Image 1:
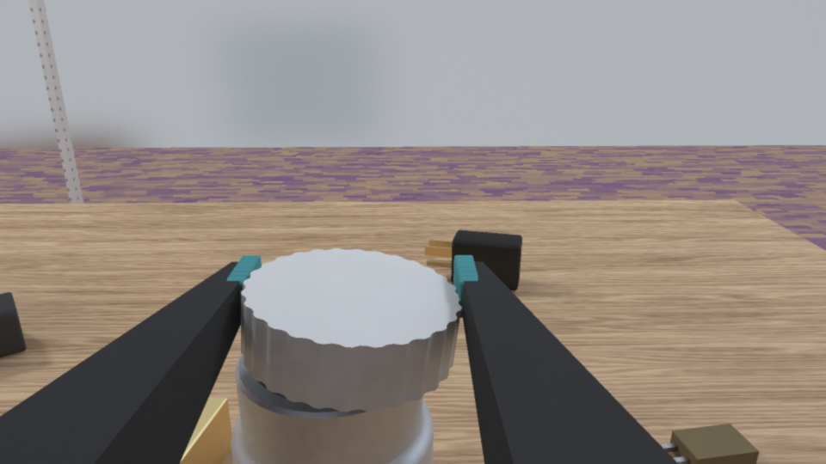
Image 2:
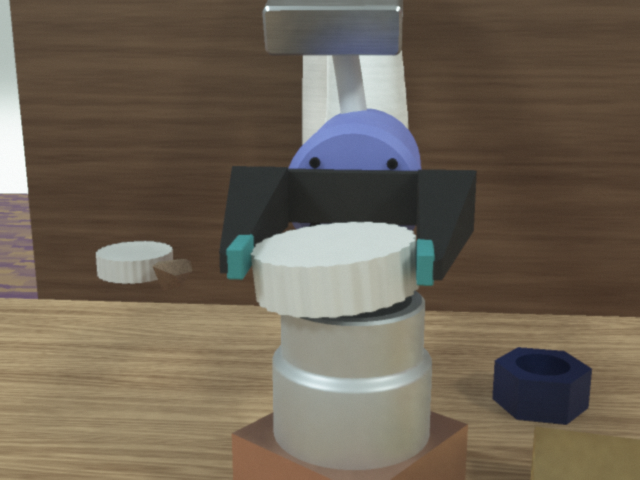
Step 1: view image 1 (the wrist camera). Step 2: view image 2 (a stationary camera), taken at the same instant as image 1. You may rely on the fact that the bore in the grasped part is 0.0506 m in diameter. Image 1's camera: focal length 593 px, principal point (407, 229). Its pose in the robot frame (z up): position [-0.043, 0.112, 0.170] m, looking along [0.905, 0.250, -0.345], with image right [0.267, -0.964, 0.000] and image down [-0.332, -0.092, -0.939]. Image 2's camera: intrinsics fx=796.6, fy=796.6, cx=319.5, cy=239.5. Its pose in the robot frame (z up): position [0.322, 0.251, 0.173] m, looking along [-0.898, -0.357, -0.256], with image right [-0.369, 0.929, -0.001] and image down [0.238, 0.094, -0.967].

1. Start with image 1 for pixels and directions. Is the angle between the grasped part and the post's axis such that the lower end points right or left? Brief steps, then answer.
Lower end at (349, 345)
10 mm back along its center line: (352, 311)
If it were straight, that would be at (348, 311)
The difference has a component of 4.0 px right
At about 3.93 px/mm, that's 4.0 / 3.93 = 1.0 mm
Its back end leans asin(1.0 / 10) = 6° that way, so its lower end points left
Answer: Left
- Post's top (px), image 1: (330, 356)
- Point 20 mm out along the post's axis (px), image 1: (327, 287)
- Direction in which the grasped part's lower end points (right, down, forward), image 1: [-0.10, 0.94, 0.34]
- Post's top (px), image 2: (352, 297)
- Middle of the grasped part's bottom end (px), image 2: (337, 288)
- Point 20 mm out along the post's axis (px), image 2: (353, 240)
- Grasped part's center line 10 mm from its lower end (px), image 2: (334, 260)
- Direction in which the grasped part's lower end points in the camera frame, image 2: [0.10, 0.96, 0.25]
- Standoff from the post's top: 2.9 mm
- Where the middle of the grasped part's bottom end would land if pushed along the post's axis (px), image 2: (337, 297)
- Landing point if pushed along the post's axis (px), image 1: (349, 355)
